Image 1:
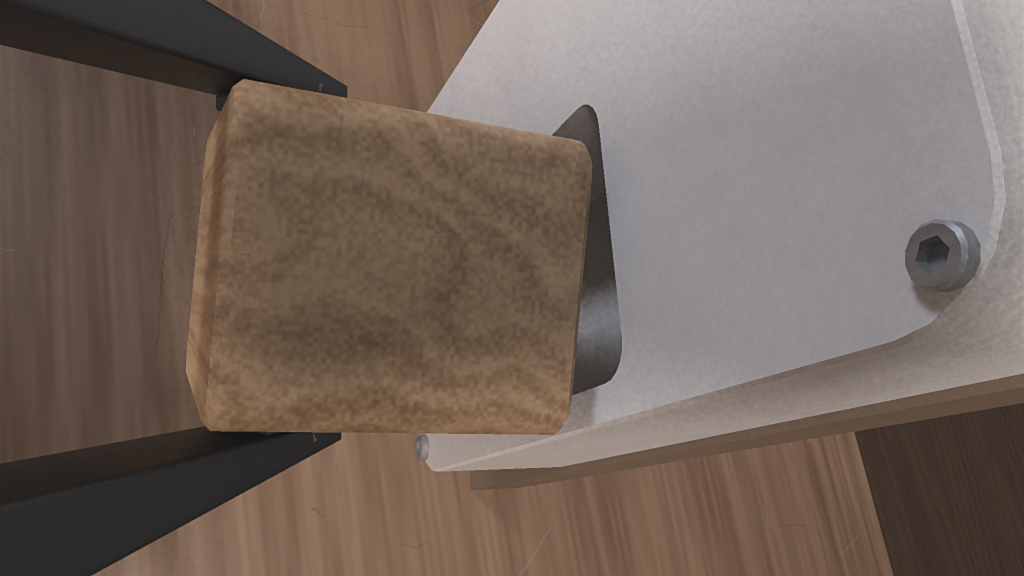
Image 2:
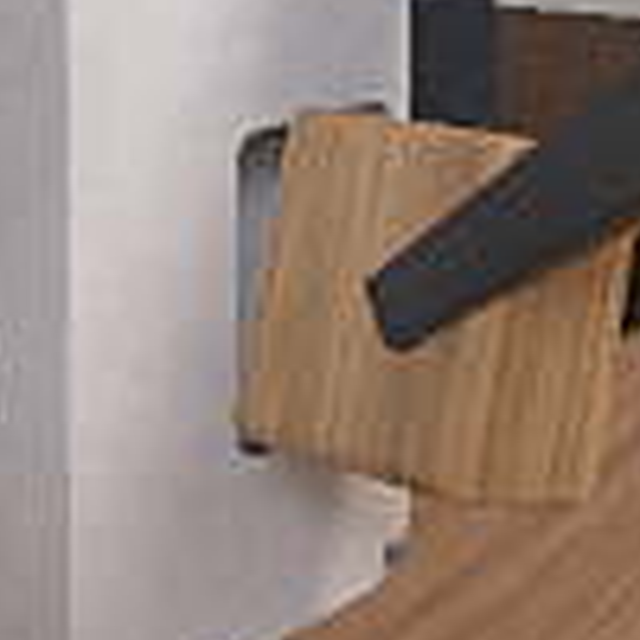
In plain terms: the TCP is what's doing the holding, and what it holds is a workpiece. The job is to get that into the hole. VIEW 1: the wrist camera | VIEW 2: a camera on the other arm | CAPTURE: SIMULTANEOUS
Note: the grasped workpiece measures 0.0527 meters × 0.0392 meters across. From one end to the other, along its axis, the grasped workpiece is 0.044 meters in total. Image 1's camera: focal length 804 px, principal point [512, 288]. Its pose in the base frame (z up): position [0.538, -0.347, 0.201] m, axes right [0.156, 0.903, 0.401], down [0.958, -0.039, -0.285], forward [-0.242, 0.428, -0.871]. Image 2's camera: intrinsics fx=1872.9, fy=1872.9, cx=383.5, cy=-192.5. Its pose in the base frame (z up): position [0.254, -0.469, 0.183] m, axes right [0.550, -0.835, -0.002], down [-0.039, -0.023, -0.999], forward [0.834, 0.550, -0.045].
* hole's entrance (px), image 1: [525, 284]
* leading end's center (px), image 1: [503, 283]
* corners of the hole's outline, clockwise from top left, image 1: [595, 90], [626, 376], [472, 431], [461, 226]
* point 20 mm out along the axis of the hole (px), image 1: [403, 277]
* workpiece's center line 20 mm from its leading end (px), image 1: [379, 271]
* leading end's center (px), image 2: [335, 277]
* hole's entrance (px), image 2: [318, 273]
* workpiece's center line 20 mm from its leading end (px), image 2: [429, 298]
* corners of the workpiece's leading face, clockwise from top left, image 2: [292, 106], [431, 141], [376, 438], [227, 430]
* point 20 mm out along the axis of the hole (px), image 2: [412, 295]
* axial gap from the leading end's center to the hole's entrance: 3.8 mm
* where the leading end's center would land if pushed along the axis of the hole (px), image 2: [318, 273]
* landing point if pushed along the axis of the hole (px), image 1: [525, 284]
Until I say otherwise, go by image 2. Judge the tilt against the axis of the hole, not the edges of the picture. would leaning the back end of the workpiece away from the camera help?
yes
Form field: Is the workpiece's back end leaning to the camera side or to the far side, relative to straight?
The back end leans 2° to the camera side.
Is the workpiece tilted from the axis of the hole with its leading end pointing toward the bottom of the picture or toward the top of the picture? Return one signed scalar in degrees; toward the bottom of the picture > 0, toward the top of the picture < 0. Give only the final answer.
0
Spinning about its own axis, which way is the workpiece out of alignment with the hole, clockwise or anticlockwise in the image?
It's out clockwise.
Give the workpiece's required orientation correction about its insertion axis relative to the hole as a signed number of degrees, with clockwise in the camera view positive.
-18°
